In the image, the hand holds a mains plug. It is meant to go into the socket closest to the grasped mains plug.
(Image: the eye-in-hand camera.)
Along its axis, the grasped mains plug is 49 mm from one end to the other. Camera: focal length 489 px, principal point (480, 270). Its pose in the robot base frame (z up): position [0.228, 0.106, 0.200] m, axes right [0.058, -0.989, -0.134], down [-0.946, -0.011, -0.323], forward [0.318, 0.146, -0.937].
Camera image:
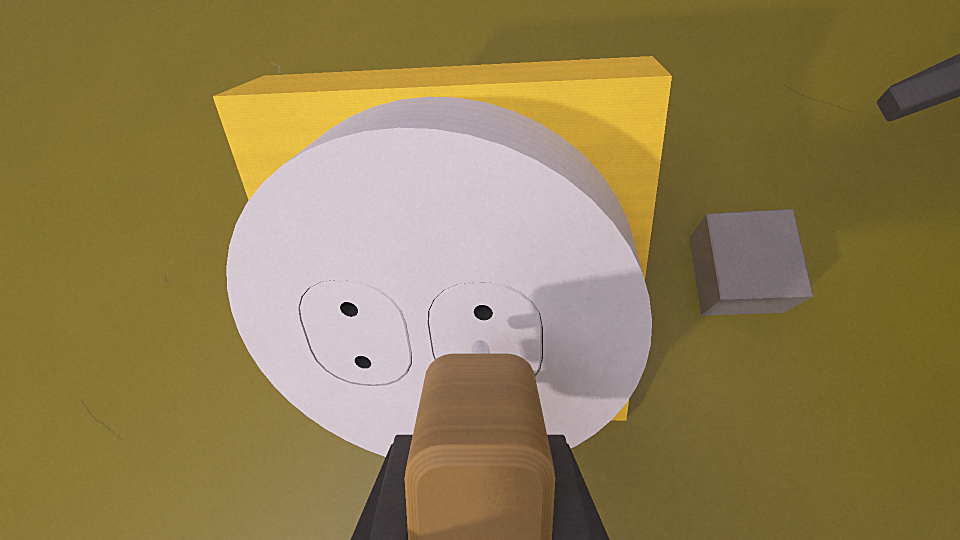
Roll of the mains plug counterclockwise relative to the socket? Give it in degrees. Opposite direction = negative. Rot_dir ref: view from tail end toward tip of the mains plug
-3
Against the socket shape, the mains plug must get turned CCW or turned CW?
CCW
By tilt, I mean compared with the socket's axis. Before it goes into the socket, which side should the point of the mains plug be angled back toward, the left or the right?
It should be angled back toward the right.
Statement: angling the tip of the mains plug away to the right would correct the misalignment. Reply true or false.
true
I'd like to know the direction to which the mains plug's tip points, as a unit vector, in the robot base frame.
[0.60, 0.14, -0.79]
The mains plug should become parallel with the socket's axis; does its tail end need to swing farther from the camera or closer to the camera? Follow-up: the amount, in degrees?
farther, 15°
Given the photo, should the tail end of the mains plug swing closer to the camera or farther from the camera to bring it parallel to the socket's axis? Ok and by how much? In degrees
farther, 15°
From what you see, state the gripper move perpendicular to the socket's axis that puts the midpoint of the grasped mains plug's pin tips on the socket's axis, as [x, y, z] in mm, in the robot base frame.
[1.0, 0.2, 1.3]
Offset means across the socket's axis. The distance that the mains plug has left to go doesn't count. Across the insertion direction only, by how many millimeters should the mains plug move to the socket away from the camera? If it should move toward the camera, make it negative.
-1.6 mm
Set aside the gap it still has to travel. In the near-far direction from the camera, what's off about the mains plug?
It's too far from the camera.
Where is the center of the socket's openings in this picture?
(485, 341)
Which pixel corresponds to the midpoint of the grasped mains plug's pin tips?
(479, 382)
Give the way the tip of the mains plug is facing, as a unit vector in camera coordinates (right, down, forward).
[0.00, -0.31, 0.95]
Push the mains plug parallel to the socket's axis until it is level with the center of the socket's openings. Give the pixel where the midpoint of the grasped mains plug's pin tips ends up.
(486, 345)
